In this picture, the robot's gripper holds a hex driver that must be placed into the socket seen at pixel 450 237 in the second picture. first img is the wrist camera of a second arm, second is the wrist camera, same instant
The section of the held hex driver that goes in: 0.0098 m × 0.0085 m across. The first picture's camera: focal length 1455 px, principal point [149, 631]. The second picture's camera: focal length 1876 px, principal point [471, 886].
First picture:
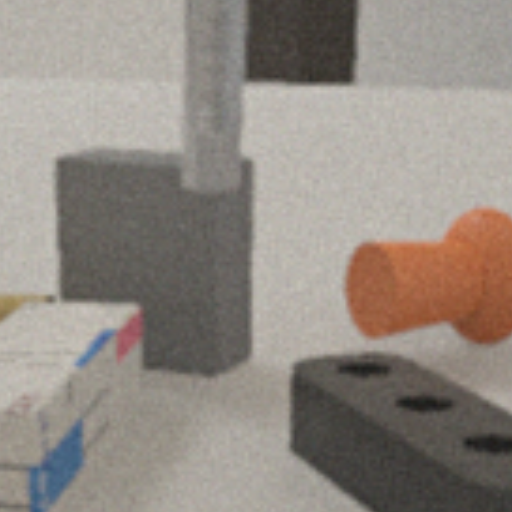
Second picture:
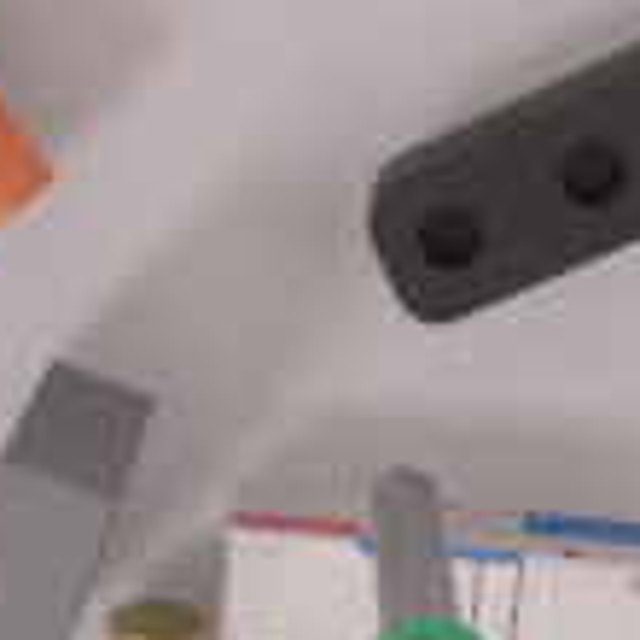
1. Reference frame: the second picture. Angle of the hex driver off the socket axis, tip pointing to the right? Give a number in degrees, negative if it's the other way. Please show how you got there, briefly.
Tip at [404, 496]
30 mm back along its center line: [415, 582]
If it were straight, that would be at [399, 589]
The difference has a component of 15.2 px to the right
At about 8.06 px/mm, that's 15.2 / 8.06 = 1.9 mm
Its back end leans asin(1.9 / 30) = 4° that way, so its tip points to the left
So: -4
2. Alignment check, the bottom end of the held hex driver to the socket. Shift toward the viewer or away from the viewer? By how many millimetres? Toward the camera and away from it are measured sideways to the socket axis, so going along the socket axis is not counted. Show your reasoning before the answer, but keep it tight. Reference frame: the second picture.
The second picture: tip at [404, 496], socket at [450, 237]
The first picture: tip at [210, 188], socket at [364, 369]
Let g be the gap along the axis, d the offset away from the second picture's camera, and s the offset to the right in the second picture
s ≈ -5.7 mm
In the second picture it looks 33.3 mm out along the axis: 0.26 g + 0.97 d + 0.04 s = 33.3
In the first picture it looks 29.3 mm out along the axis: 0.97 g - 0.26 s = 29.3
Solving: g = 28.7 mm, d = 26.9 mm
So: 26.9 mm toward
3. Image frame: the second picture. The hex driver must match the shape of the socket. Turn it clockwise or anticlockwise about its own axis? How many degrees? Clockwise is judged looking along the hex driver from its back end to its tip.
22° anticlockwise
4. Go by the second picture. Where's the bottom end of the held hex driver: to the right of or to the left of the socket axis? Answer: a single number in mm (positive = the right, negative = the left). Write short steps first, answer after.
Tip at [404, 496], socket at [450, 237]
Gap along the axis ≈ 28.9 mm
Pushed straight in, it lands at [407, 421]
Its miss has a component of 38.8 px to the left
Scale that way ≈ 6.83 px/mm
Offset = 38.8 / 6.83 = 5.7 mm
So: -5.7
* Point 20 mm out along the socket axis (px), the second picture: [451, 278]
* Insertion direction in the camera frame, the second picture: [-0.01, -0.55, 0.83]
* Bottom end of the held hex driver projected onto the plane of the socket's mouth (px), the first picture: [209, 357]
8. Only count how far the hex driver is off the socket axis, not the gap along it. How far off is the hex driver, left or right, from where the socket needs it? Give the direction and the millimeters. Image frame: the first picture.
26.7 mm left
